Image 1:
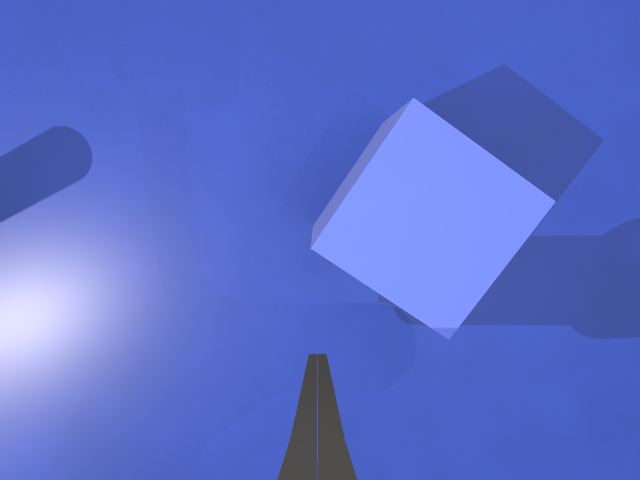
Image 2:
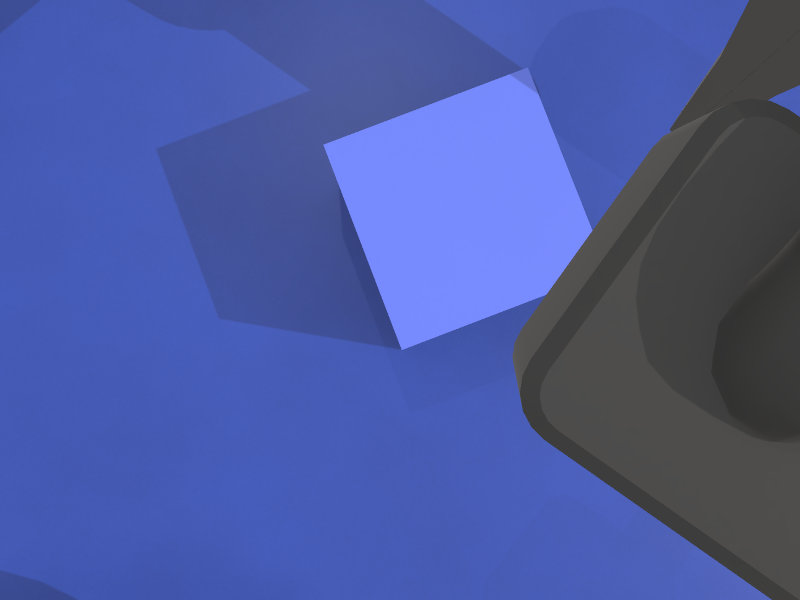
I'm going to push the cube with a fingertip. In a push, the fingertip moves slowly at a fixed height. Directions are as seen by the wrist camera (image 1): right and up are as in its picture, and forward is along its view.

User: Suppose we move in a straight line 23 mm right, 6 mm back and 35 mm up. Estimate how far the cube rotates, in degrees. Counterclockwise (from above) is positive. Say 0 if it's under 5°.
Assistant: 0

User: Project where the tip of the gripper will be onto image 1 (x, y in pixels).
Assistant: (385, 257)

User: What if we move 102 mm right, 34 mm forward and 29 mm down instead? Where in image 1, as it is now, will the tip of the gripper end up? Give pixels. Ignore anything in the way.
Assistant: (550, 399)

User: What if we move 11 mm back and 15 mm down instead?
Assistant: (317, 416)

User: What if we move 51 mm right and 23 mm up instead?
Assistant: (462, 291)
